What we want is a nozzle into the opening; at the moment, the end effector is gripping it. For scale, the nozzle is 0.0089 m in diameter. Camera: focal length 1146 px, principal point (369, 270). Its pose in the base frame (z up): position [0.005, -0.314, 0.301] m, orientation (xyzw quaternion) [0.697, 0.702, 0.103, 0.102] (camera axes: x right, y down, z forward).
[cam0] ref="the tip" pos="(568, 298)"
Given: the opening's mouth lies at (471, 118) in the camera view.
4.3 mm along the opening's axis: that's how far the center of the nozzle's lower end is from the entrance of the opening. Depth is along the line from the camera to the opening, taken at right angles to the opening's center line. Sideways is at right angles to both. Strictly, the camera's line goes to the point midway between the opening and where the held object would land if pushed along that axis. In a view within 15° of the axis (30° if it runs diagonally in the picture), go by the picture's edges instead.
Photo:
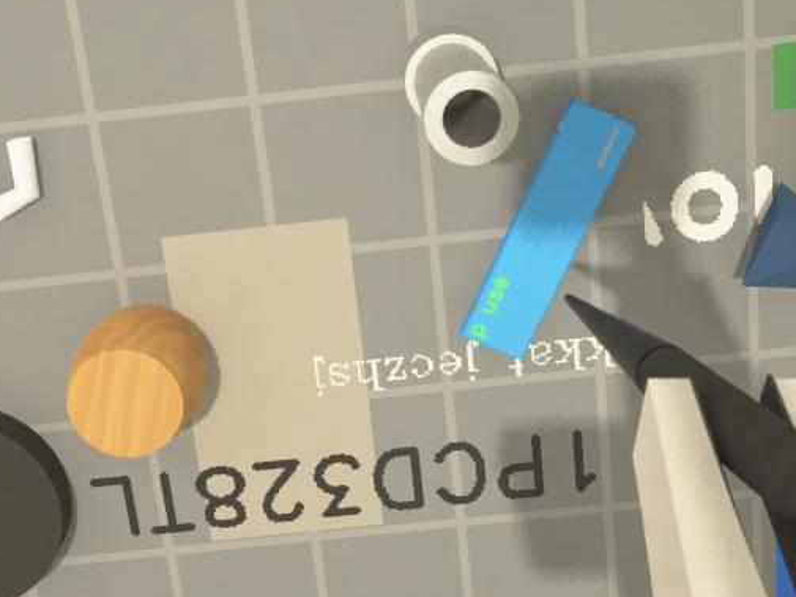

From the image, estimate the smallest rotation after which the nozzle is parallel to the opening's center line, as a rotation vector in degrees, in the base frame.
[5, 6, 0]

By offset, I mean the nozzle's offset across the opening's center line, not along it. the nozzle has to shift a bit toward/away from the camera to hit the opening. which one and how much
toward, 39.9 mm

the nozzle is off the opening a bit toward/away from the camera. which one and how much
away, 39.9 mm

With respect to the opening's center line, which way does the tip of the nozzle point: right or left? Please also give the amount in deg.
7.7 degrees left

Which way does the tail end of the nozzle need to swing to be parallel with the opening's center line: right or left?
left

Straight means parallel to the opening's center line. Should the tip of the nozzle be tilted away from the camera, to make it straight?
No

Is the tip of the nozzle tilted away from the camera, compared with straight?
Yes

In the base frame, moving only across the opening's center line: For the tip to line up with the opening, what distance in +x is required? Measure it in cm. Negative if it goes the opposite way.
-3.46

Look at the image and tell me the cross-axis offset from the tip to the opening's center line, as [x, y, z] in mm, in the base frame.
[-34.6, -19.8, 0.0]
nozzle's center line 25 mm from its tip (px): (606, 327)
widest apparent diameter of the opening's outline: 60 px
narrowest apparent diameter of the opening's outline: 58 px
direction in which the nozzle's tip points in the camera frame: [-0.10, -0.18, 0.98]
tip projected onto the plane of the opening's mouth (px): (564, 291)
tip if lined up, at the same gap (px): (473, 122)
